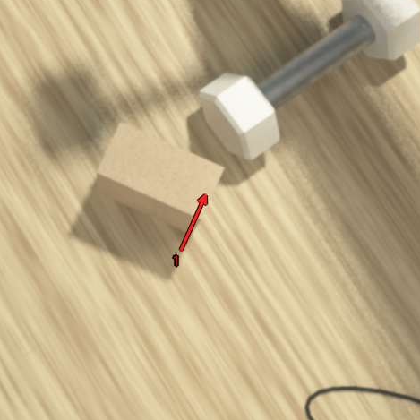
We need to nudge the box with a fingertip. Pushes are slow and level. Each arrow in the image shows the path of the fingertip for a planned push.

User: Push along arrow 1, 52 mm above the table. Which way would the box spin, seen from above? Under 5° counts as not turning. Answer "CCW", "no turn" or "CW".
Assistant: CCW

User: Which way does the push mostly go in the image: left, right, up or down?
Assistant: up

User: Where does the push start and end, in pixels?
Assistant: From (181, 249) to (205, 195)
